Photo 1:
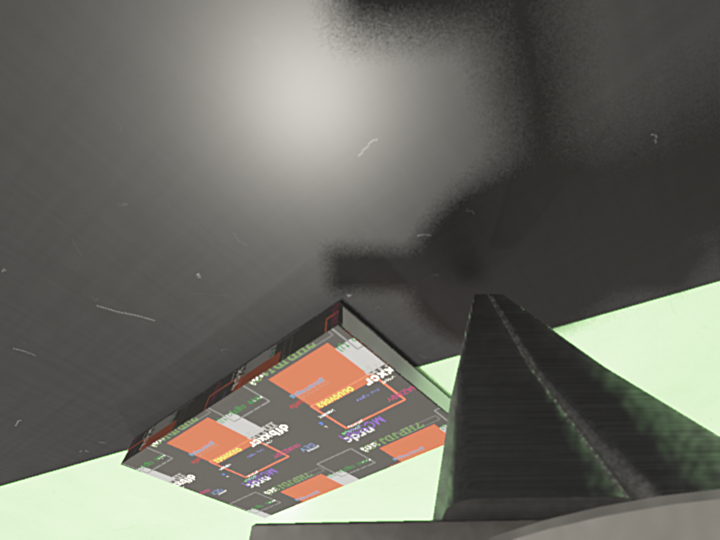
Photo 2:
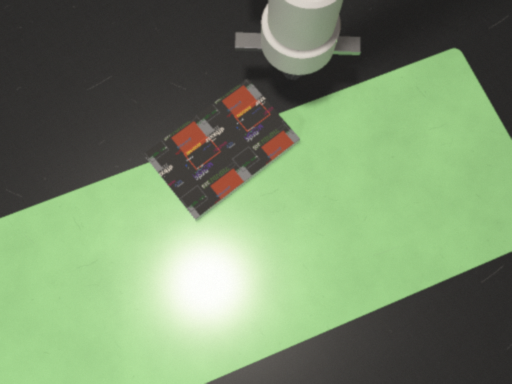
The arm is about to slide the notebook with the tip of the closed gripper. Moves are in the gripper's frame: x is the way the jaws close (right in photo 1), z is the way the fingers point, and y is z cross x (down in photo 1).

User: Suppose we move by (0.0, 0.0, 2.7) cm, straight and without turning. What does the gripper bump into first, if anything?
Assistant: The table
